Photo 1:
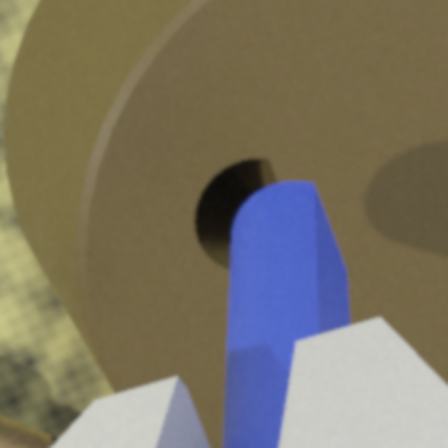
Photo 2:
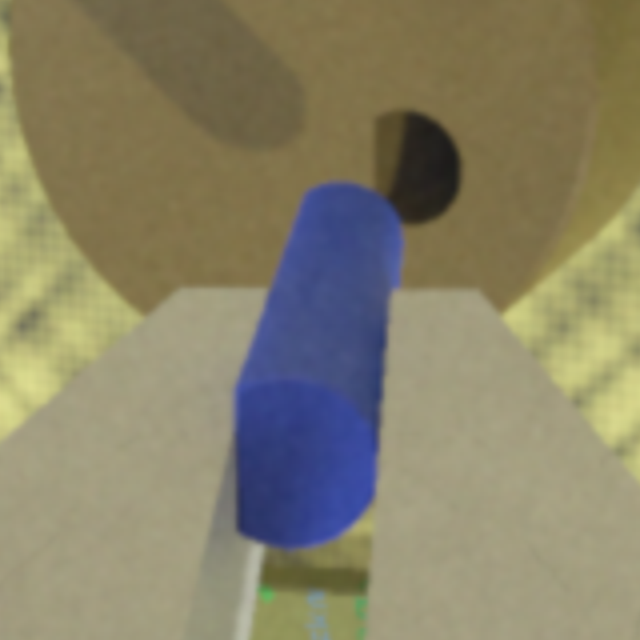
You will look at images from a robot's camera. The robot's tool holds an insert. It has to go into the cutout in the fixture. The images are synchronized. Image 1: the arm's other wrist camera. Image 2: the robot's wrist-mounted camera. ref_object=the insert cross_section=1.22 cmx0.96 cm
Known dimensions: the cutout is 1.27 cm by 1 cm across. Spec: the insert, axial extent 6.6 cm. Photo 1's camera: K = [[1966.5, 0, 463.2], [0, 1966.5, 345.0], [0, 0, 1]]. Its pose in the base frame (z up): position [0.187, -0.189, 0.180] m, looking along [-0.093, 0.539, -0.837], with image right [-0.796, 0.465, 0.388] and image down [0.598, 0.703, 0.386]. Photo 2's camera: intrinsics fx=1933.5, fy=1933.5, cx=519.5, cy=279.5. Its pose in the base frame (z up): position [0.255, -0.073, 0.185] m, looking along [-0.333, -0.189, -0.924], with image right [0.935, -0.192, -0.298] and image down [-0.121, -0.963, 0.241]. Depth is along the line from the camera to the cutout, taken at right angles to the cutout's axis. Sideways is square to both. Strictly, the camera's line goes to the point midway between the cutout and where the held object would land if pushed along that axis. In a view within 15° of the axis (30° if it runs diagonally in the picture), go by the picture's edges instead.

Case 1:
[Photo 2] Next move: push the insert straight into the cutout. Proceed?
Not yet. Swing the insert's back end 9° toward the top of the picture and 17° to the far side, pivoting on its tip. Shift the insert 3 mm toward the top of the picture and 3 mm to the near side. Then slide it straight in.
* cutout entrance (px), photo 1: x=253, y=215
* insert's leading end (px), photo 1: x=296, y=236
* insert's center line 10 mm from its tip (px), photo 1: x=296, y=288
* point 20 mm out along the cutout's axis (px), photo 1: x=315, y=284
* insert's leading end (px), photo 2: x=341, y=241
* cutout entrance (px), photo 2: x=406, y=168
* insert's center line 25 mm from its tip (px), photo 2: x=326, y=305
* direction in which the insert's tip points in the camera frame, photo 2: [-0.04, -0.24, 0.97]
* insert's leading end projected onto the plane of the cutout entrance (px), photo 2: x=402, y=205
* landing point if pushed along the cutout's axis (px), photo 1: x=243, y=180
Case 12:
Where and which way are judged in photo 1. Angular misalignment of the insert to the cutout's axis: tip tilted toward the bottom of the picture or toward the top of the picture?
up
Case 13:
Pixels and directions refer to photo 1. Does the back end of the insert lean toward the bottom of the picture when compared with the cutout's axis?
yes
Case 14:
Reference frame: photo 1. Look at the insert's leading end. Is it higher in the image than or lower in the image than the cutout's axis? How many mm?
higher, 4 mm
